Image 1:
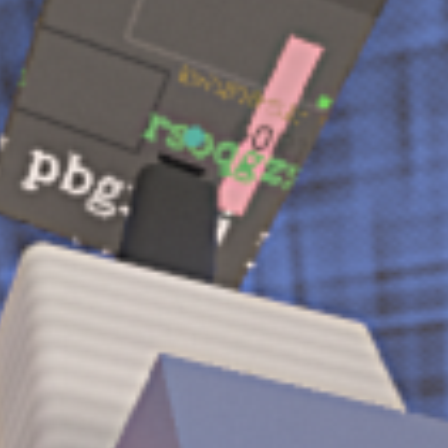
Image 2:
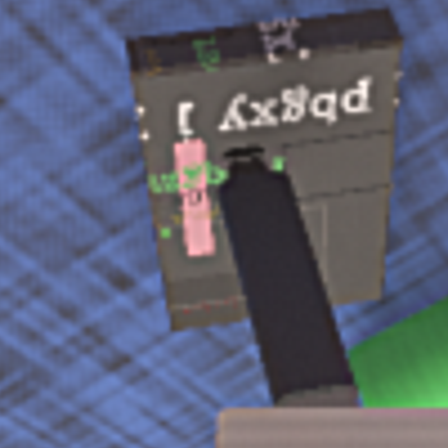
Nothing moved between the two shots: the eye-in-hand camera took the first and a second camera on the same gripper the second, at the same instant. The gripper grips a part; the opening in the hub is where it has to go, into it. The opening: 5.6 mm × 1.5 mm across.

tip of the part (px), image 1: (179, 173)
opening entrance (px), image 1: (180, 167)
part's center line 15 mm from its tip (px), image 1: (170, 235)
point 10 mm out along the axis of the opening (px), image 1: (174, 206)
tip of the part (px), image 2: (245, 161)
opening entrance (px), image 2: (243, 152)
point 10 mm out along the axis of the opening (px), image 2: (259, 208)
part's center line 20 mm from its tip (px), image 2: (280, 280)
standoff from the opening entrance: 2 mm
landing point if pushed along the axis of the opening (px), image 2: (243, 152)
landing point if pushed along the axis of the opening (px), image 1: (180, 167)
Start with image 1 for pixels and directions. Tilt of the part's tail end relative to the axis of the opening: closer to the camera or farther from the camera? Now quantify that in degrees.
0 deg
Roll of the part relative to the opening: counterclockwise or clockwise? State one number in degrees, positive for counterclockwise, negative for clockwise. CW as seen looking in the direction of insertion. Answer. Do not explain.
0
